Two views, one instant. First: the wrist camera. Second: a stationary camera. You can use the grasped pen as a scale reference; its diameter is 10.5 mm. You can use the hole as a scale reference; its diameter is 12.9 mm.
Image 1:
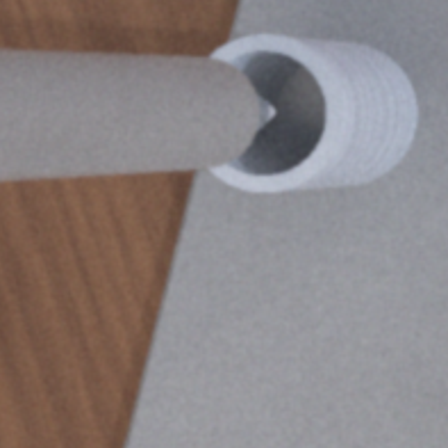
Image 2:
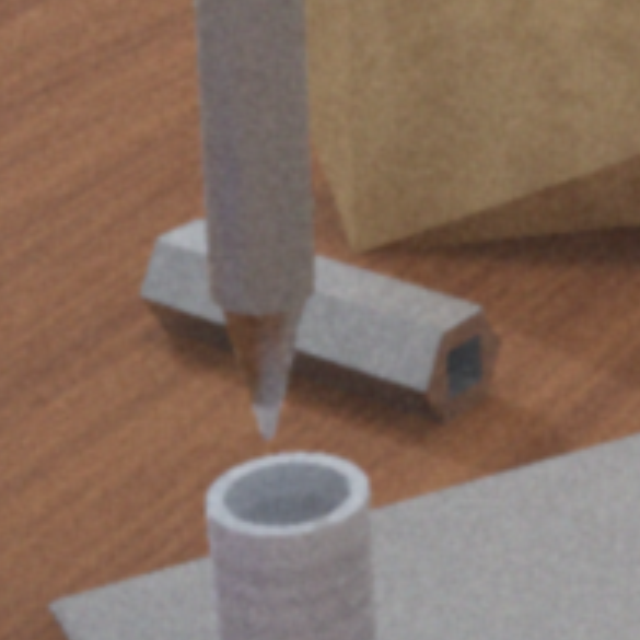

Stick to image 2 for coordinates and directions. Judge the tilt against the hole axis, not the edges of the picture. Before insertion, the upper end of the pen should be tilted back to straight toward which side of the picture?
Left
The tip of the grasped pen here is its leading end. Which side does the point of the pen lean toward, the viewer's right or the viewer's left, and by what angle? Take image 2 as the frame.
The viewer's left, 2°
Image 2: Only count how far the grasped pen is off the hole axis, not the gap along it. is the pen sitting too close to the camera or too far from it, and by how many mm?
too far from the camera, 2 mm
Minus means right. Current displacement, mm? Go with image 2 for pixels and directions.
1 mm
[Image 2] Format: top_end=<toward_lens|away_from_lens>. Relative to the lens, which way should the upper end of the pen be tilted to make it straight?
top_end=away_from_lens
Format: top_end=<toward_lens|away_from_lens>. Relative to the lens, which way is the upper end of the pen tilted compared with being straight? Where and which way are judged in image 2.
top_end=toward_lens
